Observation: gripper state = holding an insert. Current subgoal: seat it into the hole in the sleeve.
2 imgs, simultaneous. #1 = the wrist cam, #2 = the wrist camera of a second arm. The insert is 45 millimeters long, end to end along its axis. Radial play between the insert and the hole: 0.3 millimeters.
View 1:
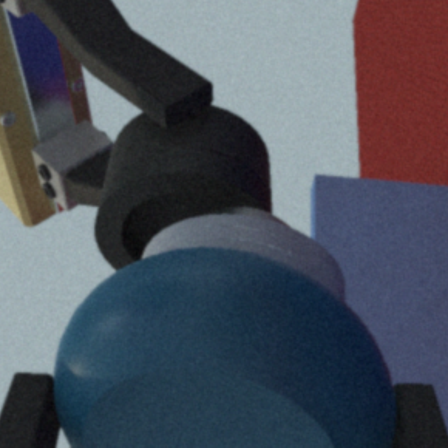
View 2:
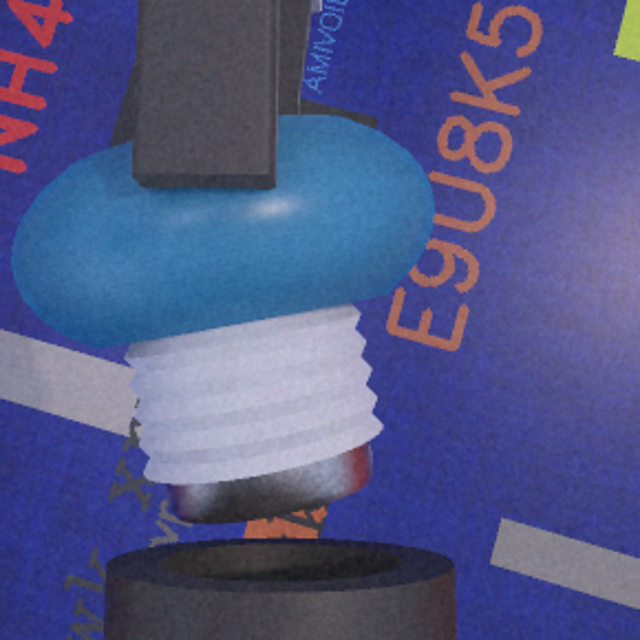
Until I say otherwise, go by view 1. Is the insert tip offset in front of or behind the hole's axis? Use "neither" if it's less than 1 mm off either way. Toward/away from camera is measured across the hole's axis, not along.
In front

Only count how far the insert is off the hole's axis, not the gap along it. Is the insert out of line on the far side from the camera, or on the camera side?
On the camera side, 2.0 mm.

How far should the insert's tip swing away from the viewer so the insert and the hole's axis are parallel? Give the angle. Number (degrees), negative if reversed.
-10

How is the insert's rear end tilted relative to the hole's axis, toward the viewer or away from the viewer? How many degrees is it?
Toward, 10°

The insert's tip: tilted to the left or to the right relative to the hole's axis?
Right
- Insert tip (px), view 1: (244, 257)
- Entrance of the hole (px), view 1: (183, 238)
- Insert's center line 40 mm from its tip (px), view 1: (213, 433)
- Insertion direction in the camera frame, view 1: [0.03, -0.57, 0.82]
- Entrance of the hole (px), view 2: (280, 560)
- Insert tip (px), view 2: (273, 494)
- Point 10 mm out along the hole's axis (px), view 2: (280, 469)
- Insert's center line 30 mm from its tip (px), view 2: (231, 264)
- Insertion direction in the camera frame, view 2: [0.00, 0.98, -0.18]
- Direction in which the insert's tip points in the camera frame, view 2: [0.18, 0.98, -0.06]
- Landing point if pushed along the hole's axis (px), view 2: (273, 544)
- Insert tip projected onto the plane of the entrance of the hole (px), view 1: (244, 234)

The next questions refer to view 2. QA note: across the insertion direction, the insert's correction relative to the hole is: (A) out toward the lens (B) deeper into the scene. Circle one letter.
A

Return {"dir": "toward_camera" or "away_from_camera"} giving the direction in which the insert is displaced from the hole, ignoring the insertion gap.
{"dir": "away_from_camera"}

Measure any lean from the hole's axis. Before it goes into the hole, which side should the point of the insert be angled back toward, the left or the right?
It should be angled back toward the left.

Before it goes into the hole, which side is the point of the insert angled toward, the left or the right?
It's angled toward the right.
